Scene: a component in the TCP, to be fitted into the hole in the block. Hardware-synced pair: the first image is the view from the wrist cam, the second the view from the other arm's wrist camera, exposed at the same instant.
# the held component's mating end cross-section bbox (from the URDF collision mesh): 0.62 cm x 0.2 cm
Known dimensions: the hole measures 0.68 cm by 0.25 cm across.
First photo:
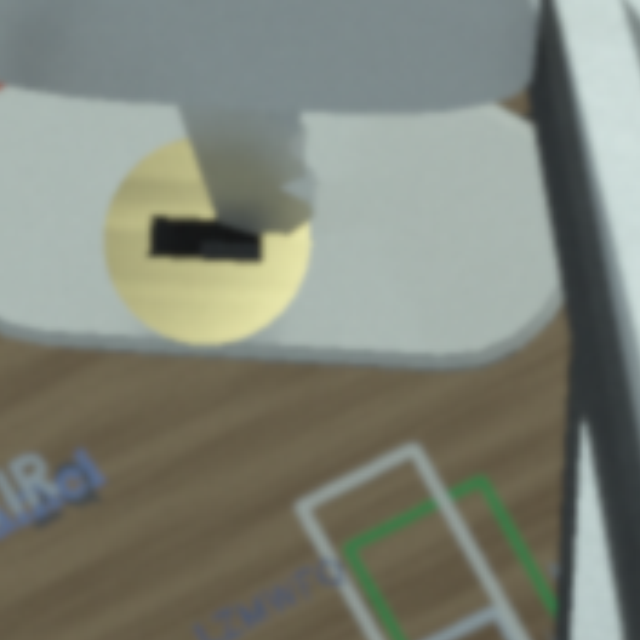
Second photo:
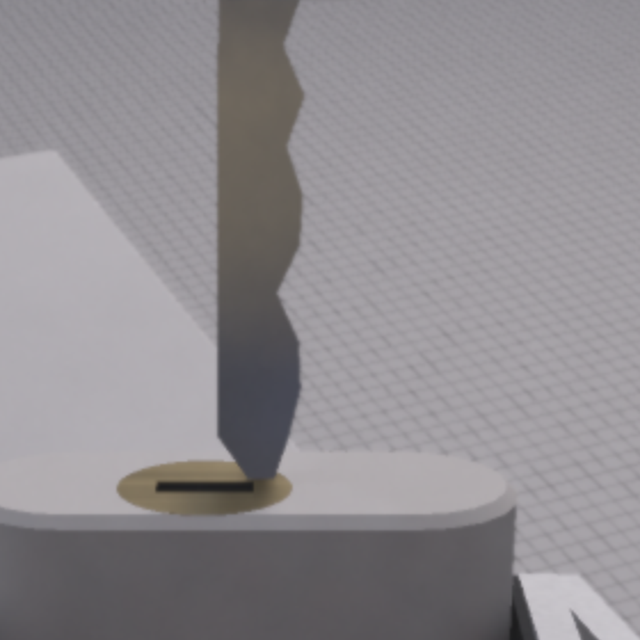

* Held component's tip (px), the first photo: [274, 218]
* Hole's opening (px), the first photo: [206, 239]
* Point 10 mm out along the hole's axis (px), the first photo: [190, 230]
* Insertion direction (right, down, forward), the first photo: [0.05, 0.15, 0.99]
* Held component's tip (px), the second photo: [260, 476]
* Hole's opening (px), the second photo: [204, 487]
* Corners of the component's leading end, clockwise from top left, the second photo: [247, 474], [273, 474], [274, 479], [247, 478]
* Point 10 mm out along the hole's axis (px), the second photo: [203, 346]
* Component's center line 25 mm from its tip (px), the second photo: [263, 110]
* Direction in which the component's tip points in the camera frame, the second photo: [0.00, 0.98, 0.19]
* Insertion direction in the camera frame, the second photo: [0.00, 0.94, 0.34]
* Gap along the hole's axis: 0.3 mm
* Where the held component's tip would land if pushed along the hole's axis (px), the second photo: [260, 480]
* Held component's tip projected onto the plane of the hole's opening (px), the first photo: [274, 218]
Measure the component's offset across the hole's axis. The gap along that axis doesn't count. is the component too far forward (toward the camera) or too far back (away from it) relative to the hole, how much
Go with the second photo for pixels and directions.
too far back, 1.4 mm
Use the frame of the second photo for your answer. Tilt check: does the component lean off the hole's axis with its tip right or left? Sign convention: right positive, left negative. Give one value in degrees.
0
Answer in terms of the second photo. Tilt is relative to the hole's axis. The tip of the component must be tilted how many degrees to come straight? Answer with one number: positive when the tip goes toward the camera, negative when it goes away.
-9°
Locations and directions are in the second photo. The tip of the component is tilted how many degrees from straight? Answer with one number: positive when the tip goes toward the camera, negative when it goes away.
+9°
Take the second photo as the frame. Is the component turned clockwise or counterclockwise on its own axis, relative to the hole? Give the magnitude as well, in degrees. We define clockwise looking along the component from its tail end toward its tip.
0°
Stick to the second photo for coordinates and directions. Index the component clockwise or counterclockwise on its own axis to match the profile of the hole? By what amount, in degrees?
0°
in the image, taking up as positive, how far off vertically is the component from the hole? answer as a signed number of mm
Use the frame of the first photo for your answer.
+1.2 mm
